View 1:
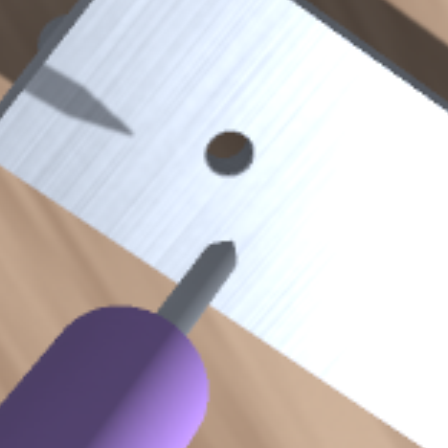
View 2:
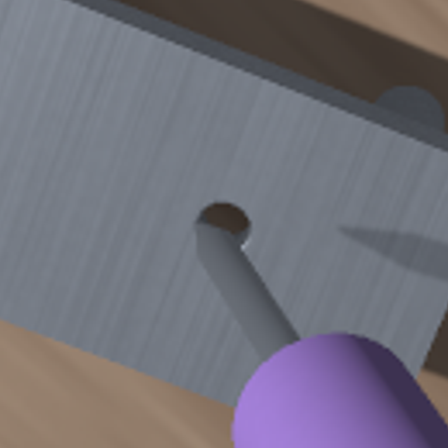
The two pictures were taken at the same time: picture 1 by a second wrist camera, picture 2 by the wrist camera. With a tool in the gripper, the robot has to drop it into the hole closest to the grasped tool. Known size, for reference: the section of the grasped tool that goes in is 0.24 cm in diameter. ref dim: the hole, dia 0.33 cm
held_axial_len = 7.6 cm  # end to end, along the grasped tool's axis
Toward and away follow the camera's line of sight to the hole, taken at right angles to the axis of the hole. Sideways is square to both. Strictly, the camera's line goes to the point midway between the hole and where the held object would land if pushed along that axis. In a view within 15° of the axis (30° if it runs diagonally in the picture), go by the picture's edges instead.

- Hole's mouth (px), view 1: (229, 154)
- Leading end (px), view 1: (231, 242)
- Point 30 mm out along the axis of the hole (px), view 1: (284, 347)
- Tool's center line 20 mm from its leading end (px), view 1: (158, 341)
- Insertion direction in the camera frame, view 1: [0.00, -0.47, 0.88]
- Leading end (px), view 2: (201, 224)
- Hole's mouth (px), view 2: (223, 228)
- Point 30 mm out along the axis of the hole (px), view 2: (156, 437)
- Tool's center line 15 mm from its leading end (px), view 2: (265, 325)
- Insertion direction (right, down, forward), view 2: [0.00, -0.46, 0.89]
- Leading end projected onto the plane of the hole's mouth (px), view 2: (217, 178)
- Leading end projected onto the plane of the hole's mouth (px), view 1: (219, 196)

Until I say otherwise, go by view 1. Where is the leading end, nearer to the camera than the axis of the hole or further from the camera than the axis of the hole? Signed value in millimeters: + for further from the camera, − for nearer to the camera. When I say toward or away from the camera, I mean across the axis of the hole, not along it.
3.0

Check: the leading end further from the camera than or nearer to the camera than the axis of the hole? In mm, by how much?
3.0 mm further

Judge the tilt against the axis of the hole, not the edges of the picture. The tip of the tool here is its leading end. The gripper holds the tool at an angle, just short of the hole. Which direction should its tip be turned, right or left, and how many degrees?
Left, 17 degrees

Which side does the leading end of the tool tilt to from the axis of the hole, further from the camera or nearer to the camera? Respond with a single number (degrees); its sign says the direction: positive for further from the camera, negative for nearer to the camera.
12

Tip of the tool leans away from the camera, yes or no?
Yes
